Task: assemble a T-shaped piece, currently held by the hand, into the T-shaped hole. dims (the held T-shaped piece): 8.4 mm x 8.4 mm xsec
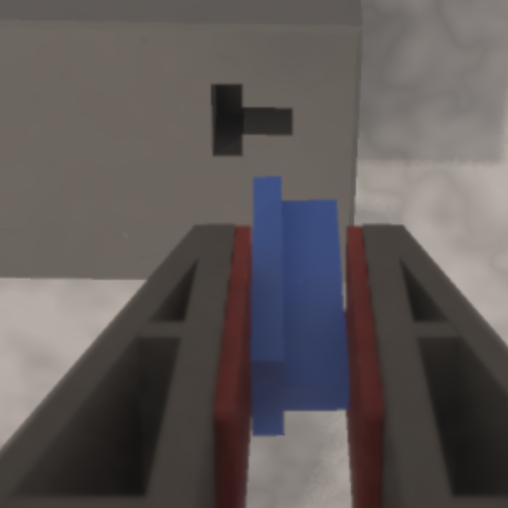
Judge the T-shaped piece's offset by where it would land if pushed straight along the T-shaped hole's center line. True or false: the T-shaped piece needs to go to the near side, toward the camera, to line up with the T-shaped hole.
True
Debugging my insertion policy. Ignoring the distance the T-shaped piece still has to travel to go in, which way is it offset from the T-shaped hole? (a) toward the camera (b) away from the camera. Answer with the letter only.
b
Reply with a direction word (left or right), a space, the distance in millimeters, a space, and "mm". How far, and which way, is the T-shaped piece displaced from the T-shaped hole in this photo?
right 5 mm
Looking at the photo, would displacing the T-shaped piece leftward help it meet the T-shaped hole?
Yes
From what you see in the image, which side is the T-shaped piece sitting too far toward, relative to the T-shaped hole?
The right
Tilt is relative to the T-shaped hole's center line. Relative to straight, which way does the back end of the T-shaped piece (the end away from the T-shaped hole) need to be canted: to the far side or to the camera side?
Camera side
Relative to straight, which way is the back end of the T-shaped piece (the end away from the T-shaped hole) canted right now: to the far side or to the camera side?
Far side
